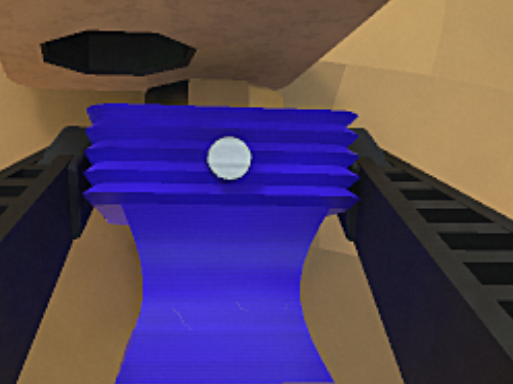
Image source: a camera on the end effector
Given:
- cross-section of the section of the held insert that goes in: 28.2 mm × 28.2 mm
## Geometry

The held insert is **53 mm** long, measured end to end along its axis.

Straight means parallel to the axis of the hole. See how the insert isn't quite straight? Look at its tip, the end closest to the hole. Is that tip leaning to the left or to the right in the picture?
Right
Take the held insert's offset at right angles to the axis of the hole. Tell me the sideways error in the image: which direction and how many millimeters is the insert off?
Right, 19.5 mm
